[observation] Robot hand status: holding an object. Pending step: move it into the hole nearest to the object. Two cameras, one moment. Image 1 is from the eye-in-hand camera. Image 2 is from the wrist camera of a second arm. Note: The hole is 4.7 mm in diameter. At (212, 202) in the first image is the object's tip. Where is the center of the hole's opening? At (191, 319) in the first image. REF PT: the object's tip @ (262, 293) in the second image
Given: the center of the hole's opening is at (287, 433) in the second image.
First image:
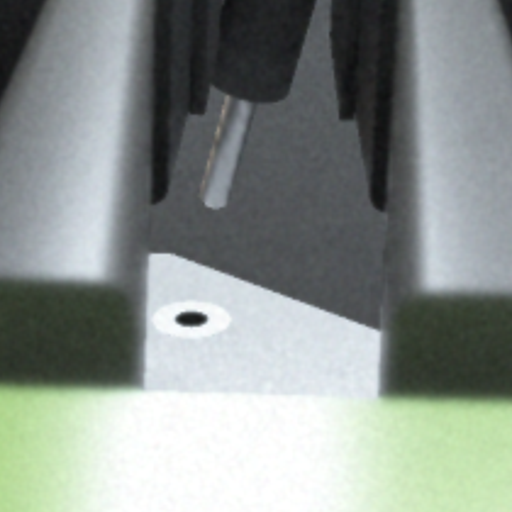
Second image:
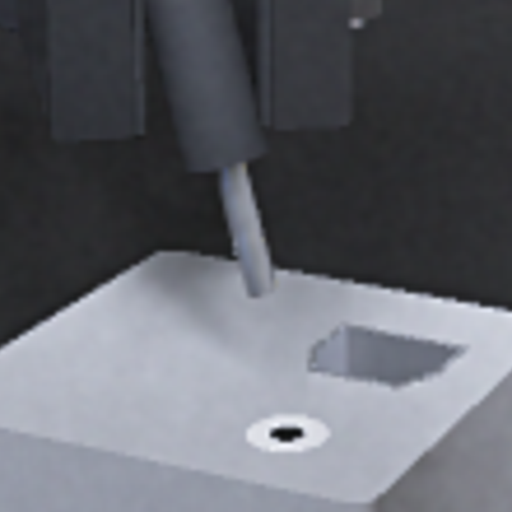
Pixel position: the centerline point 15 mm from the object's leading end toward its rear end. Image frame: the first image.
(241, 101)
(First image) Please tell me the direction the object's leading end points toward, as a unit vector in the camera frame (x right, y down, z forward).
[-0.26, 0.90, 0.36]
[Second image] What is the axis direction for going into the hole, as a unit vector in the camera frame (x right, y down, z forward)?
[-0.04, 0.95, 0.30]
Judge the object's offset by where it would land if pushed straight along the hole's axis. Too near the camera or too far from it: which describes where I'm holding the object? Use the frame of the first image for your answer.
Too near the camera.
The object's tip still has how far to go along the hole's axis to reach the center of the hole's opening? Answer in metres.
0.0183 m
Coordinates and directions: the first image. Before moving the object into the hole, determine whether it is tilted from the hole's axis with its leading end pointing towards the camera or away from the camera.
away
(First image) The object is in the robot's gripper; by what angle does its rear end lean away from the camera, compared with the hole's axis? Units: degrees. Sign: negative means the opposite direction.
-10.0
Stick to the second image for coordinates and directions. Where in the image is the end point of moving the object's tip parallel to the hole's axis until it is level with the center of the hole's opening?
(263, 424)
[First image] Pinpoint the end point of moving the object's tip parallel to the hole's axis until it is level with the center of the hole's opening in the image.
(209, 332)
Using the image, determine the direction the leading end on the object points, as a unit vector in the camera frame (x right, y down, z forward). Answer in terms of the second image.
[0.21, 0.96, 0.20]
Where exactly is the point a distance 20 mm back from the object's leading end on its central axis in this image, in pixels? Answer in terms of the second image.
(223, 144)
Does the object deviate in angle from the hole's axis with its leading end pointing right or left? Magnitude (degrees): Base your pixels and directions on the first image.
left, 12.1°
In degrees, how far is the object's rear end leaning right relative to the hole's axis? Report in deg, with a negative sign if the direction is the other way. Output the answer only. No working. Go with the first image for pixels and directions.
12.1
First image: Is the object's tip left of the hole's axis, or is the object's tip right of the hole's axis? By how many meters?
right, 0.0024 m
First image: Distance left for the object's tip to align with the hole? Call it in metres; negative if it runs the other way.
0.0024
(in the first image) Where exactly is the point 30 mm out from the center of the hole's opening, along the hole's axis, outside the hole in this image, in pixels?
(197, 106)
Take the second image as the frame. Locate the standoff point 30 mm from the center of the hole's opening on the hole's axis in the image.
(286, 215)
